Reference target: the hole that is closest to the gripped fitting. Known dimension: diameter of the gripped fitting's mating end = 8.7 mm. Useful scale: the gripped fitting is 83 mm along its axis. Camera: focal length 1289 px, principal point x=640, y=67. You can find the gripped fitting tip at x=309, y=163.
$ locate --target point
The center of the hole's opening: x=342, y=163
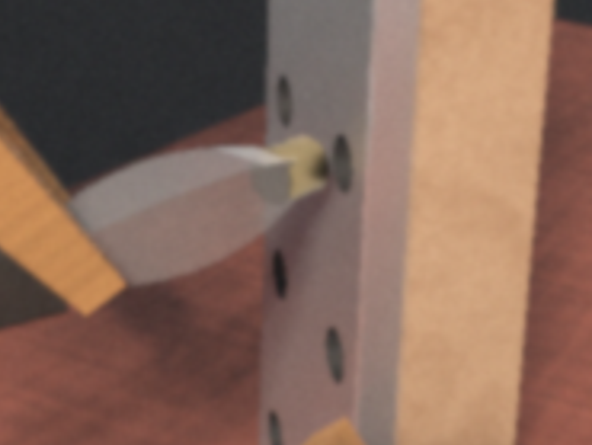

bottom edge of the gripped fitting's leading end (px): x=315, y=188
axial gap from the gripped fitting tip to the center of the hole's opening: 4.8 mm
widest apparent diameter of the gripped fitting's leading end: 53 px
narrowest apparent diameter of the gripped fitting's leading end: 38 px

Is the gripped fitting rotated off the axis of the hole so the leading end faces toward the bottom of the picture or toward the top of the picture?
up
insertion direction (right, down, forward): [0.85, -0.06, 0.52]
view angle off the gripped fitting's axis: 46°
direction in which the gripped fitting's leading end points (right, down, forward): [0.48, -0.20, 0.86]

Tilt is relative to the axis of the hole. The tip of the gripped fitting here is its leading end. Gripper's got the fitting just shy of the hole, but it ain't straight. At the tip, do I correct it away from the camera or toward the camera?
Toward

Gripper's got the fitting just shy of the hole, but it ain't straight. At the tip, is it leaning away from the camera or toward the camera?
Away
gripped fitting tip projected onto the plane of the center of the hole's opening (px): x=339, y=159
